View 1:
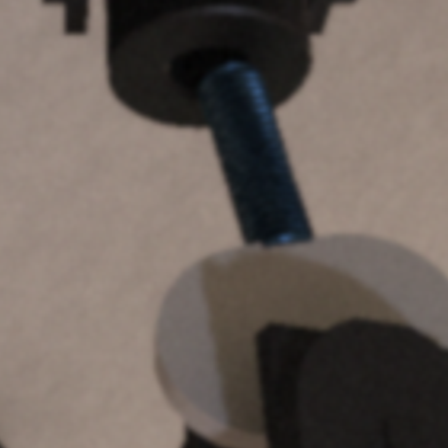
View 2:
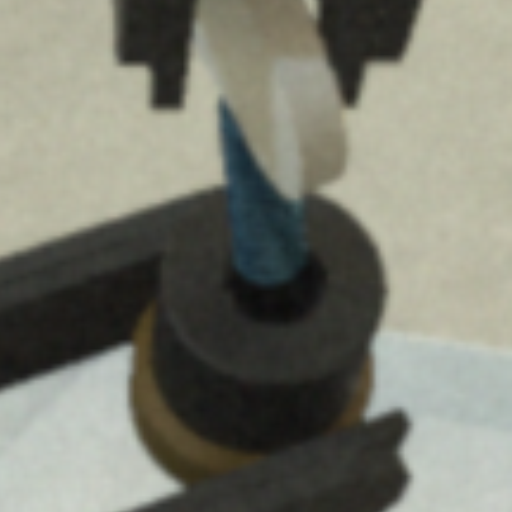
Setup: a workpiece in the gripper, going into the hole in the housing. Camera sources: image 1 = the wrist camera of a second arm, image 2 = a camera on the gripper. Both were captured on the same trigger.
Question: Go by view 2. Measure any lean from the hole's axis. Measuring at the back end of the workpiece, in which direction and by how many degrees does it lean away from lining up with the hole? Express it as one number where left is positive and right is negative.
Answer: +11°
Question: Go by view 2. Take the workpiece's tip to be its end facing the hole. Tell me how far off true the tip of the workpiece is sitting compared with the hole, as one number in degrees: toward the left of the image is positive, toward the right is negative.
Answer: -11°
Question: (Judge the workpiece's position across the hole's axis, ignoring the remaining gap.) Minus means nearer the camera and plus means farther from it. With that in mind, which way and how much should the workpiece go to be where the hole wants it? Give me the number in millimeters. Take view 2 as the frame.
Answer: -1.8 mm
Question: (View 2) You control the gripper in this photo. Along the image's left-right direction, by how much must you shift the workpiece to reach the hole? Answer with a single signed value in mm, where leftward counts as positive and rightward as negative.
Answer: -0.8 mm
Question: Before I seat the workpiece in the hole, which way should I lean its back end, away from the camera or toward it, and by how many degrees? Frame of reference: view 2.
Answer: Toward the camera, by 3 degrees.
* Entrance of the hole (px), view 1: [209, 74]
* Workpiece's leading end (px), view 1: [230, 84]
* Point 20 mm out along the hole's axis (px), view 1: [222, 272]
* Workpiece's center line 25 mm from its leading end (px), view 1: [302, 317]
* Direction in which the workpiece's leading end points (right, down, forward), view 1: [-0.16, -0.84, 0.52]
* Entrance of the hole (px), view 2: [274, 279]
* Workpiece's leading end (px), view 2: [271, 254]
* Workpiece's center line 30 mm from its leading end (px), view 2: [246, 4]
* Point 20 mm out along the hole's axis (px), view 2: [307, 147]
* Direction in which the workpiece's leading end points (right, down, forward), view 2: [0.16, 0.44, 0.88]
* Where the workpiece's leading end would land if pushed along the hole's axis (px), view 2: [270, 258]
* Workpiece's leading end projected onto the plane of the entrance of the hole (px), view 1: [229, 77]
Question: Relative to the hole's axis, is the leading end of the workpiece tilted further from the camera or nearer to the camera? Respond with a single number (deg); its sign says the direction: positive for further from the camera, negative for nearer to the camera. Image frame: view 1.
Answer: 5
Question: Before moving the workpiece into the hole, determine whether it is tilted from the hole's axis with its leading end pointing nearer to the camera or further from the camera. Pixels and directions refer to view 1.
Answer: Further
